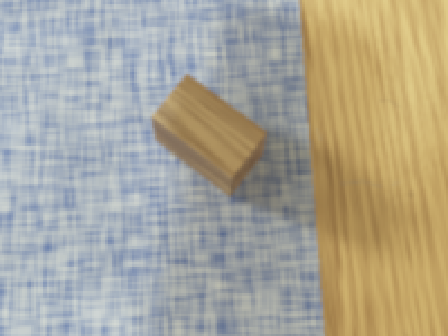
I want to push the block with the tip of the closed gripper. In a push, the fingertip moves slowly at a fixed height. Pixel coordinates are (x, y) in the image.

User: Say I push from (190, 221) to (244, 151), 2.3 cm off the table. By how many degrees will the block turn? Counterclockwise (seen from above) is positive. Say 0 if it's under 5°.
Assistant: 39
